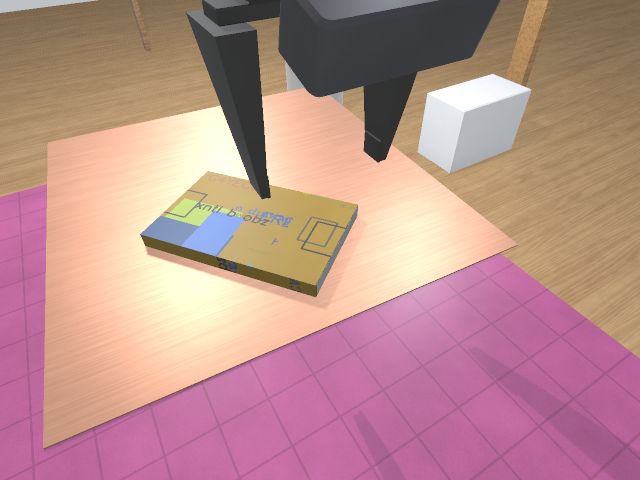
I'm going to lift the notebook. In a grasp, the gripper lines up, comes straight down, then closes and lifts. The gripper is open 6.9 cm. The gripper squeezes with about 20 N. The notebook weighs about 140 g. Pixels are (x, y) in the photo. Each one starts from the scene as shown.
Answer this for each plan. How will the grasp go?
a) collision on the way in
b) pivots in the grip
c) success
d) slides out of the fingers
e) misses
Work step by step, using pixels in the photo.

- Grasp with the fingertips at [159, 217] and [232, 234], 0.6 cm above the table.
Way in: a finger hits the notebook at [236, 223].
Answer: a

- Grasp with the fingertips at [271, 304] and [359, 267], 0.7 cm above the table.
Way in: clear.
The fingers overlap it by 0.6 cm from their tips.
They meet a corner or a slope.
That's too steep for friction to hold.
Answer: d
